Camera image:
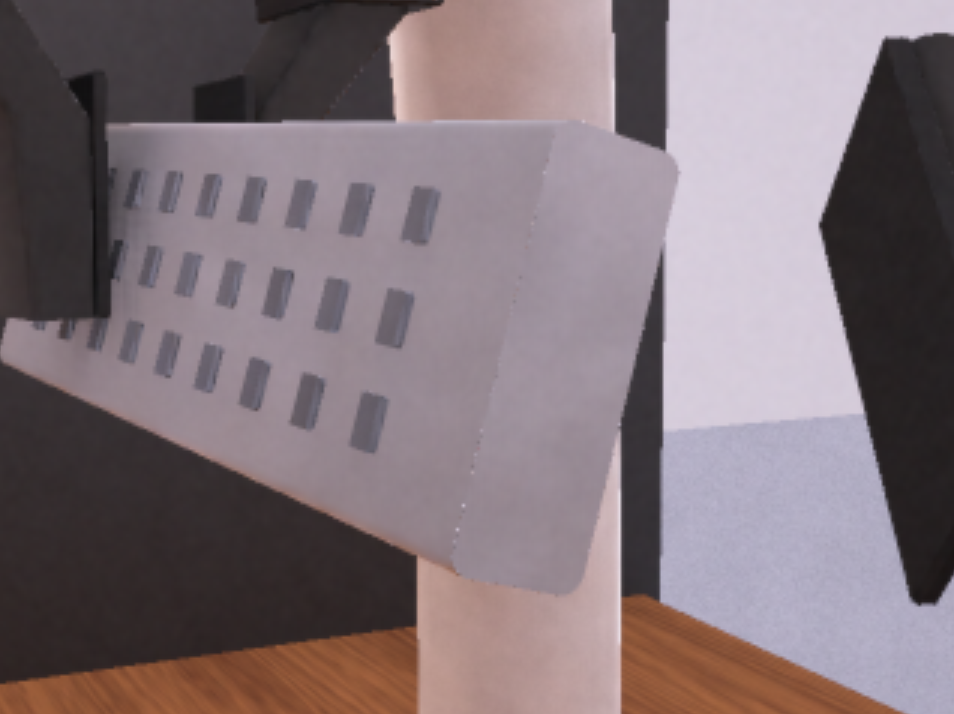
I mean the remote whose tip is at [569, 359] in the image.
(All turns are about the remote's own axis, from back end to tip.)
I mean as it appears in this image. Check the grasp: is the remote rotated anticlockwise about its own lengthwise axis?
no
